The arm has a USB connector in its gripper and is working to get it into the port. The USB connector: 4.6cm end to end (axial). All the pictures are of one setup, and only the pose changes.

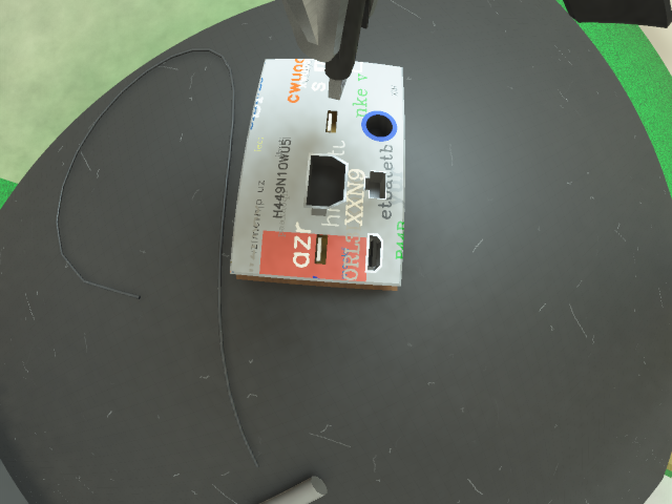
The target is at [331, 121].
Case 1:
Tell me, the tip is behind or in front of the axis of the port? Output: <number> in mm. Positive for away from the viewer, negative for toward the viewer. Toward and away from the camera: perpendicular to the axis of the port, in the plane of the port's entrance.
-0.4
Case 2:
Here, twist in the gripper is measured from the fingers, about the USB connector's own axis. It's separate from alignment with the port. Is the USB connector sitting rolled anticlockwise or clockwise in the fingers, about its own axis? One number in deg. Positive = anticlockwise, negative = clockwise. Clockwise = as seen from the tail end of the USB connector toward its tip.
+16
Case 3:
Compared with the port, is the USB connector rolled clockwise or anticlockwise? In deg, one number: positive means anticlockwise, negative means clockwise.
-11
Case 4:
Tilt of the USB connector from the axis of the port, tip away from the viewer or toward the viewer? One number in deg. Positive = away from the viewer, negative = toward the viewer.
-3
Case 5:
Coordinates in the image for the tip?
[337, 87]
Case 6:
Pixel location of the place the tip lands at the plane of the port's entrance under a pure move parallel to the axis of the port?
[336, 122]
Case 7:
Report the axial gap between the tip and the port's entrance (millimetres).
26.7

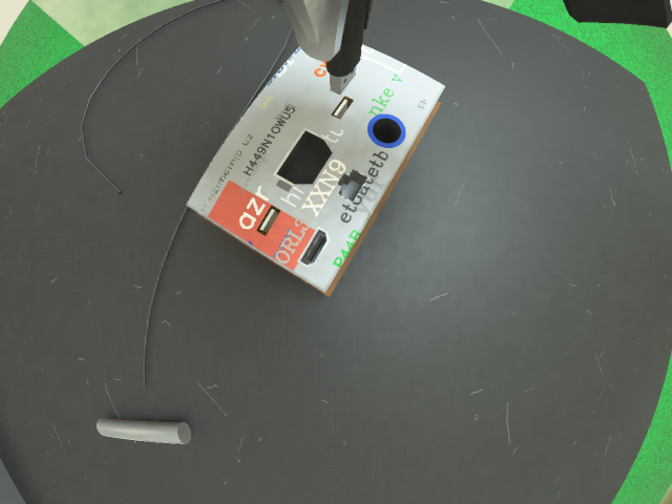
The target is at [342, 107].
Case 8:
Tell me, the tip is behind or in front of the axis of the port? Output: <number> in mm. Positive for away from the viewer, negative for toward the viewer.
0.0
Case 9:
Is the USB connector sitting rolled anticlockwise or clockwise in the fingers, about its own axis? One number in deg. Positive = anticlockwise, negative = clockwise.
0
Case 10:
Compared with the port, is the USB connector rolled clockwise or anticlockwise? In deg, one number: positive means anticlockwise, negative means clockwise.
0
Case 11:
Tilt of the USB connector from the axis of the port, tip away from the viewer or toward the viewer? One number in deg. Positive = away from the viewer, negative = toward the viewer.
0
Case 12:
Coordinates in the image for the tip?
[343, 82]
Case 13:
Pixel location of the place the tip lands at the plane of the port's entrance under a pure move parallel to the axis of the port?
[342, 107]
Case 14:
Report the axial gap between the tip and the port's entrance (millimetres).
19.3

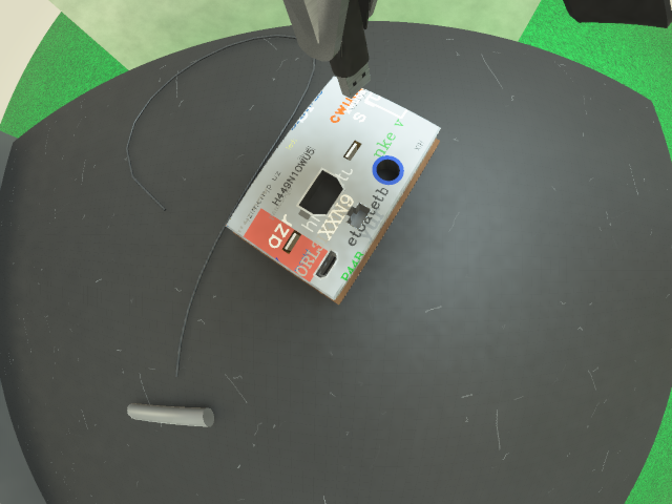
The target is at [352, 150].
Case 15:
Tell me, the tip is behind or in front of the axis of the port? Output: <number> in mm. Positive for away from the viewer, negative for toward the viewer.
+1.2
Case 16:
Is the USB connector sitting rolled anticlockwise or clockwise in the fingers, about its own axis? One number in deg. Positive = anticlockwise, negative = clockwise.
-9
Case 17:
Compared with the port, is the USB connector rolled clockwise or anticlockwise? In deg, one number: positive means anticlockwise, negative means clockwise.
-7
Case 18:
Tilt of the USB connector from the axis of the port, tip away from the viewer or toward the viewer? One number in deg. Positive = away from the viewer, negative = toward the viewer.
-4
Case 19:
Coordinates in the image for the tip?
[356, 87]
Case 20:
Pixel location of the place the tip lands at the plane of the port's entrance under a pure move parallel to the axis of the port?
[360, 147]
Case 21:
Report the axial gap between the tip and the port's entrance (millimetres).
53.5

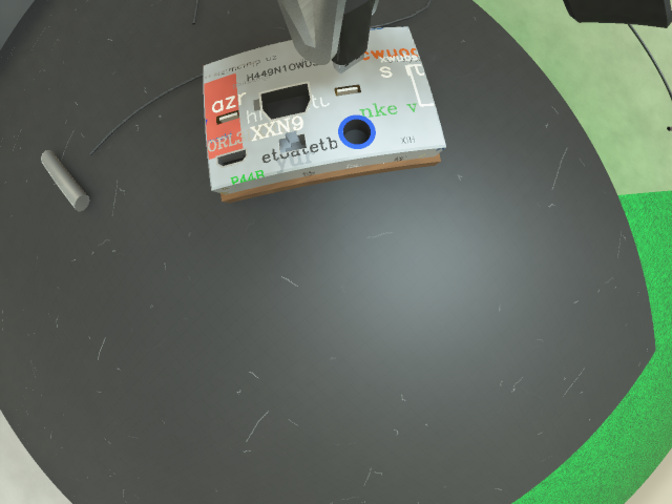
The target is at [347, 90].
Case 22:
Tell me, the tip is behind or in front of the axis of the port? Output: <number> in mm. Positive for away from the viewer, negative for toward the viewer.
-0.1
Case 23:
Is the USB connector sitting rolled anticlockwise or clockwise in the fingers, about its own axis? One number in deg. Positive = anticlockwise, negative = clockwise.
-20
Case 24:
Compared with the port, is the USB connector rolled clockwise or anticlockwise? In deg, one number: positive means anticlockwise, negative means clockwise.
+28
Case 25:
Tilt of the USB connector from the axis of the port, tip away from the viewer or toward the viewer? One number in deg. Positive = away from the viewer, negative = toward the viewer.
+12
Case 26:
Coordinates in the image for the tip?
[348, 62]
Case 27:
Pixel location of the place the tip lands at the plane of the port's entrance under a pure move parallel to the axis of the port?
[347, 90]
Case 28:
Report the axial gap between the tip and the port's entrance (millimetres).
24.3

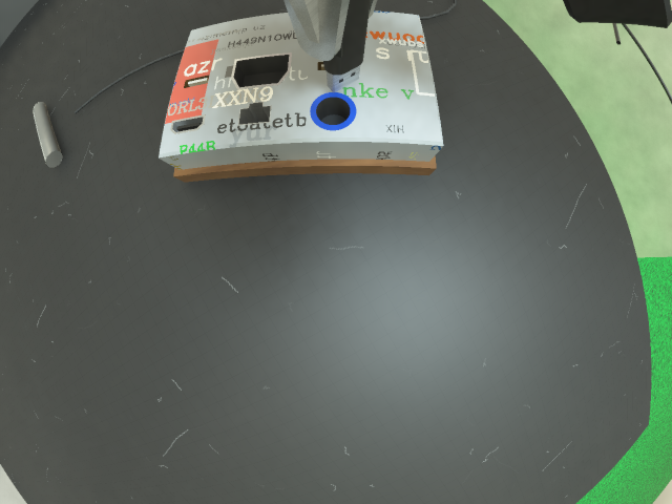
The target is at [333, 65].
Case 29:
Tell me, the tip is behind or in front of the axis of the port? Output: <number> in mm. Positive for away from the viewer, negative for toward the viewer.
-9.6
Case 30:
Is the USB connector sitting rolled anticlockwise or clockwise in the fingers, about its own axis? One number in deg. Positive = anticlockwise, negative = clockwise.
-23
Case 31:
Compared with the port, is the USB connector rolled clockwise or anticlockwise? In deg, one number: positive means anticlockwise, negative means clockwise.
+36
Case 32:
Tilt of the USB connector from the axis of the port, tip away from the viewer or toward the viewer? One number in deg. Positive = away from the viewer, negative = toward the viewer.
0
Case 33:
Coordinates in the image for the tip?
[343, 82]
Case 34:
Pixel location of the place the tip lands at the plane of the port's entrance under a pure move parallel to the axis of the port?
[343, 84]
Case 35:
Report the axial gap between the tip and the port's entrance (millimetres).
1.1
